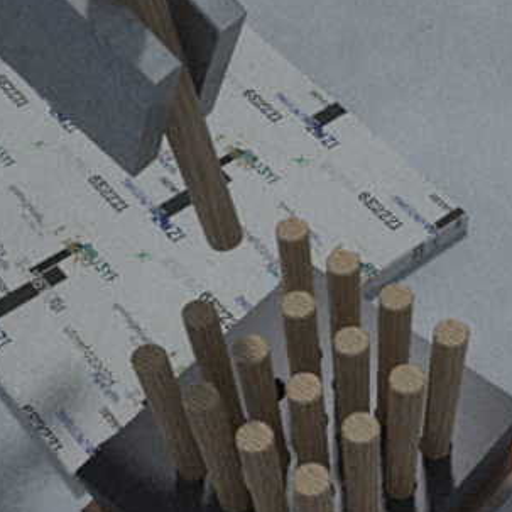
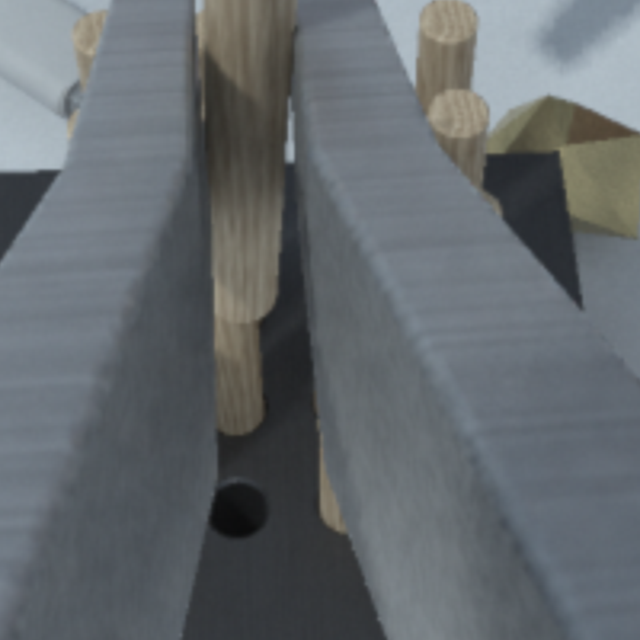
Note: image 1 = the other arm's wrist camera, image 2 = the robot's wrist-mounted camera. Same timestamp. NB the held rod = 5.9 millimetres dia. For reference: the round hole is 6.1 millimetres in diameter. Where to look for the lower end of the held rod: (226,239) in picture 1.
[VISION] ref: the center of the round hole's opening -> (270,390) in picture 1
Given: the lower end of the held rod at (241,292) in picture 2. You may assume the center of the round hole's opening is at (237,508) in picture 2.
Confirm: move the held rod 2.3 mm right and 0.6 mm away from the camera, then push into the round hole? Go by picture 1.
No. Tilt the held rod's upper end 6 deg right and 3 deg toward the camera, pivoting on its tip. Then make that move, and guide it straight in.
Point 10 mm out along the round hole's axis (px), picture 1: (264,362)
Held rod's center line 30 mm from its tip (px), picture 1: (162,65)
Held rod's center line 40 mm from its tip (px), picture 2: (249,31)
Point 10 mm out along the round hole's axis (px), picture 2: (233,466)
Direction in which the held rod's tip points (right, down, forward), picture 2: [-0.04, 0.52, 0.85]
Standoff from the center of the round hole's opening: 44.9 mm
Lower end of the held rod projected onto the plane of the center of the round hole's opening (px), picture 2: (259,515)
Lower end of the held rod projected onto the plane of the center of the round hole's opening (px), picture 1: (259,395)
